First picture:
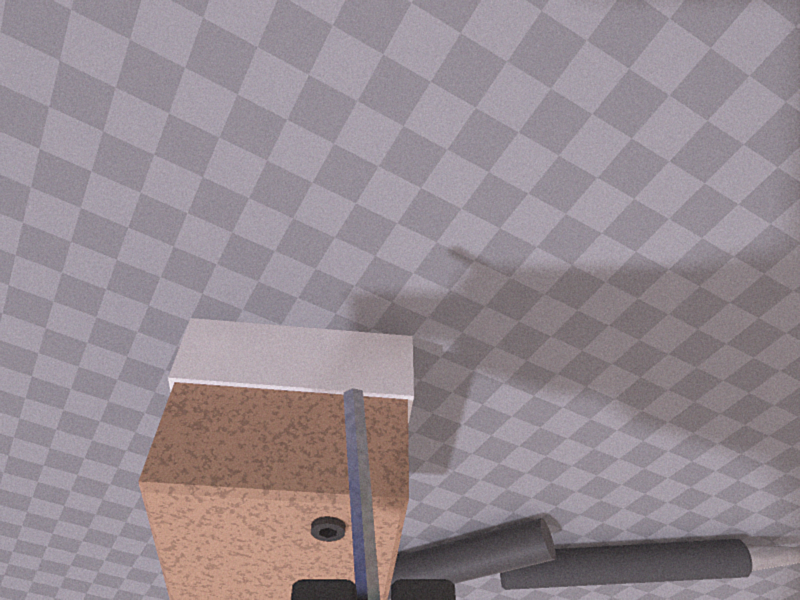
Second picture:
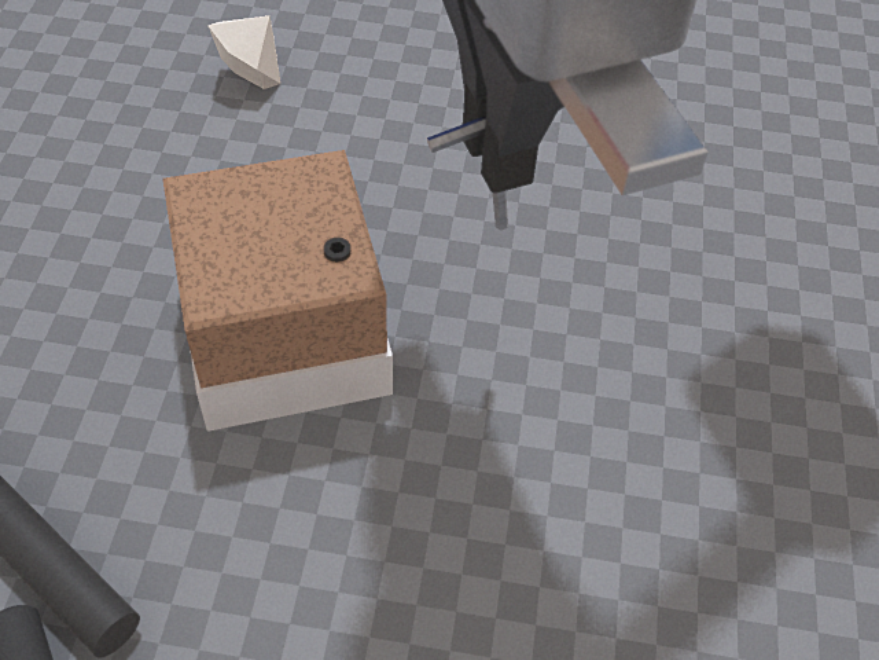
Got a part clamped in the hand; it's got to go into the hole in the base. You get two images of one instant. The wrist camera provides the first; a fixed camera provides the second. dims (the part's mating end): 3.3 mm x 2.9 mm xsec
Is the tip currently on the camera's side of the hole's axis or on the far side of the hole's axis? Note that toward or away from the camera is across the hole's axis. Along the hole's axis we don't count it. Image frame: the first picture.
Camera's side
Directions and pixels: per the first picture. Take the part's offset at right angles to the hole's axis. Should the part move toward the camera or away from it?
away
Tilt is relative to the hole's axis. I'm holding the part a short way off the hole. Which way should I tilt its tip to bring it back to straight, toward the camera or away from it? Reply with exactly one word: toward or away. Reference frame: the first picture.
away
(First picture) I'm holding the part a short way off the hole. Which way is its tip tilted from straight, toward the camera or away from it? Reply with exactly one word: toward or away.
toward
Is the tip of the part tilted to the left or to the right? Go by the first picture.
The tip is tilted to the left.
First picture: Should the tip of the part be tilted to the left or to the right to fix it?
The tip should be tilted to the right.
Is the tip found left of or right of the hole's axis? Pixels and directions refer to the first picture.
Right
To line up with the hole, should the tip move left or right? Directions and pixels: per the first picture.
Left
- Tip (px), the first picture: (353, 393)
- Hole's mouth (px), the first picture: (327, 532)
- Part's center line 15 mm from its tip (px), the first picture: (360, 490)
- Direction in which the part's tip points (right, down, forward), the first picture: [-0.11, -0.77, 0.63]
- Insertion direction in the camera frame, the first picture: [0.00, -0.65, 0.76]
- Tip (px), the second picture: (501, 225)
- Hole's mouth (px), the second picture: (337, 247)
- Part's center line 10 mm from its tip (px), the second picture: (500, 202)
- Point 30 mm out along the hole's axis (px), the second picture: (331, 157)
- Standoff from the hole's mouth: 0.04 cm
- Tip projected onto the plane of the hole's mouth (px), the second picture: (501, 226)
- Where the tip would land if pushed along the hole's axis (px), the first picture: (353, 391)
